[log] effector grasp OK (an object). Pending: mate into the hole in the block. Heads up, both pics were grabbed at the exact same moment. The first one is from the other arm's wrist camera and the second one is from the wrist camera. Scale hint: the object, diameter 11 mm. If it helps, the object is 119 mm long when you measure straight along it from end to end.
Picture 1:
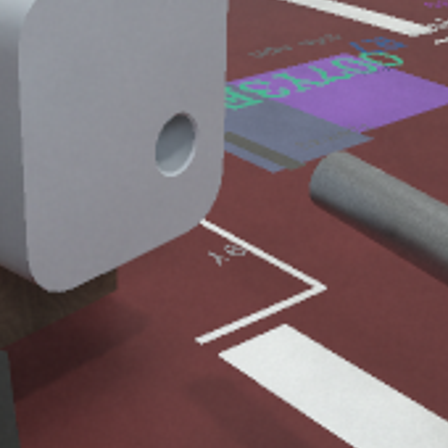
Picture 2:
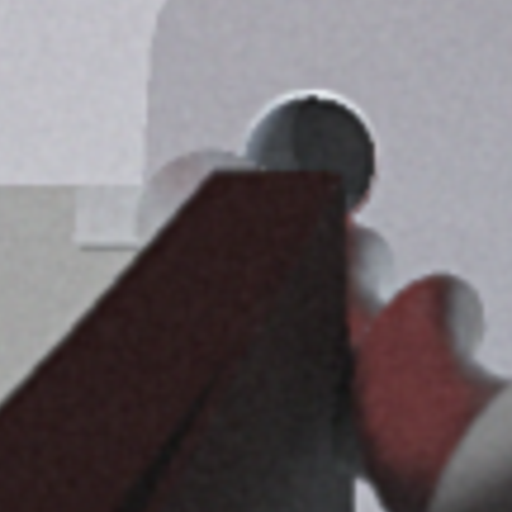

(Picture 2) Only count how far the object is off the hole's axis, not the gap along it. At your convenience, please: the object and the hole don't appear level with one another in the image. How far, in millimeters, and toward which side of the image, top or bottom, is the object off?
Toward the bottom, 1.6 mm
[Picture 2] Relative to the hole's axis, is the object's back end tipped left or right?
right
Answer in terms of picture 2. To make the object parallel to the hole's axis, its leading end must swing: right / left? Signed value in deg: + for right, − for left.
16.0
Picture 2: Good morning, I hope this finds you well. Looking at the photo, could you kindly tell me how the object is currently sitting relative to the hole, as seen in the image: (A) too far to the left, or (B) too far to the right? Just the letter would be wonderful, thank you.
A
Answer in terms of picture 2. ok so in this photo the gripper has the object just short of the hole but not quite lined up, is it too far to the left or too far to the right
too far to the left
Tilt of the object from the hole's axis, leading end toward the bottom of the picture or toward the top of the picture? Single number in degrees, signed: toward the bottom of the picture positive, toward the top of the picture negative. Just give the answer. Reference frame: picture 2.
0.7
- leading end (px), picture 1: [328, 177]
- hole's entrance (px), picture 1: [177, 144]
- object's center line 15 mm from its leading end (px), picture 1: [386, 210]
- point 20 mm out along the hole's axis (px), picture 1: [258, 172]
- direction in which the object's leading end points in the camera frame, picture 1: [-0.44, -0.35, 0.83]
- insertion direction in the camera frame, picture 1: [-0.67, -0.26, 0.69]
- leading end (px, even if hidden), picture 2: [205, 218]
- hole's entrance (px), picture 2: [309, 161]
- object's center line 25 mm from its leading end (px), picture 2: [243, 248]
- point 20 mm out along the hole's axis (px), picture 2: [275, 182]
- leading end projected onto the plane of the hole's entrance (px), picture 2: [268, 179]
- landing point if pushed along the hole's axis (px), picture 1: [189, 132]
